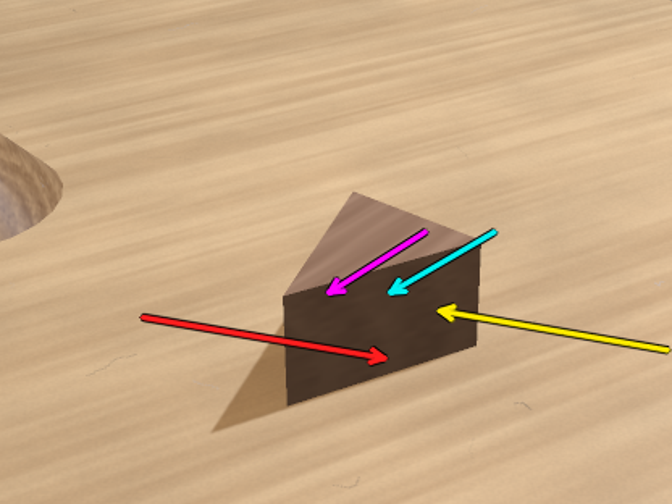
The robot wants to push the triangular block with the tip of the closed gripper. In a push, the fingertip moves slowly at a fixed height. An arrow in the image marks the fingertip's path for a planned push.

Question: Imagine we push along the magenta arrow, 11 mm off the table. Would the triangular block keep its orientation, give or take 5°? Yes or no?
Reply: No

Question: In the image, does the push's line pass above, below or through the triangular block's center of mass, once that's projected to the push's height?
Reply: Above it

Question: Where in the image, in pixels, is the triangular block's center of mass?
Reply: (374, 294)

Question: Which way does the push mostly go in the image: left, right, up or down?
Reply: left

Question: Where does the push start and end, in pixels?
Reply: From (425, 232) to (329, 292)
